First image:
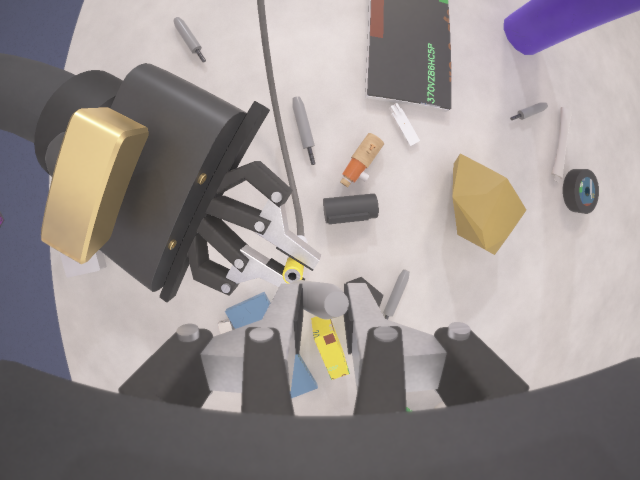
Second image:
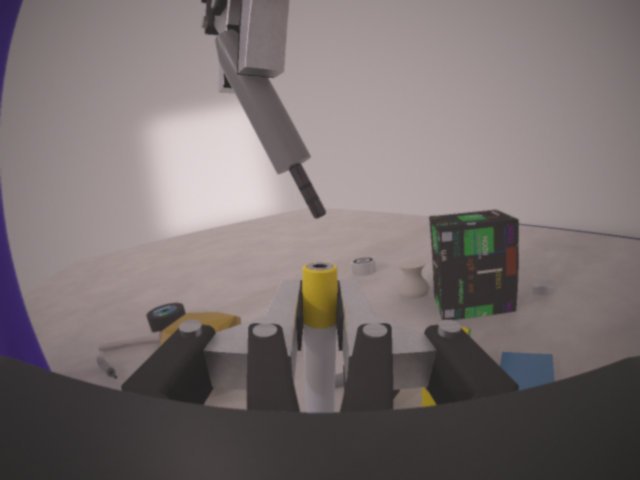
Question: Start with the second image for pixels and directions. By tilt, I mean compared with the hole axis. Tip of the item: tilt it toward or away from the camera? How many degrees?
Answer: Away, 3°
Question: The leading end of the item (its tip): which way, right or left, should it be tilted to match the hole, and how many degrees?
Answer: Left, 27°
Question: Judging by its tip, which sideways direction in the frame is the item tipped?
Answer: Right
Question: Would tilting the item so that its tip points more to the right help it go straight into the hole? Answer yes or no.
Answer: no
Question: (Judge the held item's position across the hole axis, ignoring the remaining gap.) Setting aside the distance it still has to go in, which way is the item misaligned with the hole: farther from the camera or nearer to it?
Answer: Farther
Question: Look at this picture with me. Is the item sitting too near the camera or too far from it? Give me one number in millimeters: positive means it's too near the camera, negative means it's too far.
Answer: -1 mm
